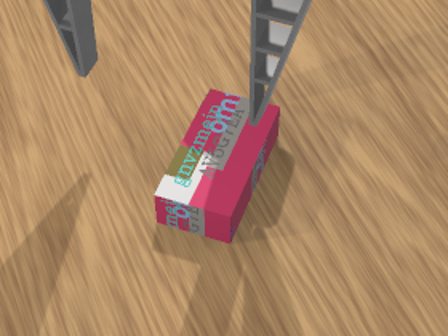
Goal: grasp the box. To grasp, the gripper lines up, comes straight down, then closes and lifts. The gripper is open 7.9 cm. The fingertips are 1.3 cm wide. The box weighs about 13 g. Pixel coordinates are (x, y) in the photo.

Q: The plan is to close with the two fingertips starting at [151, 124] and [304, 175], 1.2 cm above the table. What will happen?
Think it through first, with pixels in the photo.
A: Way in: clear.
The fingers overlap it by 0.8 cm from their tips.
Width at the pads: 3.6 cm
Once gripped, the pads press on it head-on.
Weight: about 13 g
Center of mass: [219, 163], 0.8 cm horizontally from the middle of where it's gripped
The pads can hold that.
Answer: It's held firmly, and lifts cleanly.
